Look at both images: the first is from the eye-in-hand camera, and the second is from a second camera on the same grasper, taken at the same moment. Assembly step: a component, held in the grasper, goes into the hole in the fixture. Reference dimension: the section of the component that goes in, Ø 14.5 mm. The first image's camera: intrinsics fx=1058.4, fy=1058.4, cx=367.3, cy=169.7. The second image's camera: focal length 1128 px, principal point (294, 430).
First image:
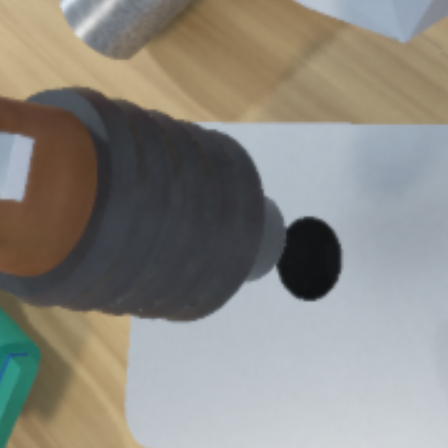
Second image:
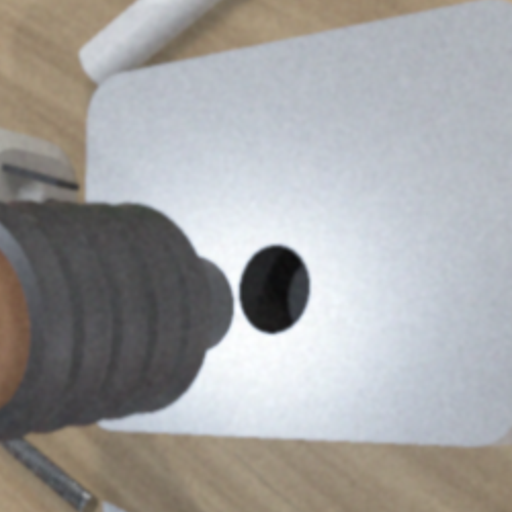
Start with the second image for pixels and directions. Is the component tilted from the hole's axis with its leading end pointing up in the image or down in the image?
up

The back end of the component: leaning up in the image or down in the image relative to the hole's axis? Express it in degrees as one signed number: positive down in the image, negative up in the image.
8
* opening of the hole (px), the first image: (308, 258)
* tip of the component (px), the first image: (252, 237)
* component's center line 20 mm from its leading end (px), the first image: (163, 218)
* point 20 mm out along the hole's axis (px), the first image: (231, 259)
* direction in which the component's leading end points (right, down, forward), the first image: [0.55, 0.19, 0.81]
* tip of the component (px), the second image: (199, 303)
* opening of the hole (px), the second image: (273, 289)
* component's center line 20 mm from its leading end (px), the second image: (103, 312)
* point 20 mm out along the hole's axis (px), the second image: (192, 277)
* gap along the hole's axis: 1.68 cm
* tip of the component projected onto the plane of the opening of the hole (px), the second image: (266, 312)
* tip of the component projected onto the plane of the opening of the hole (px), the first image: (315, 238)
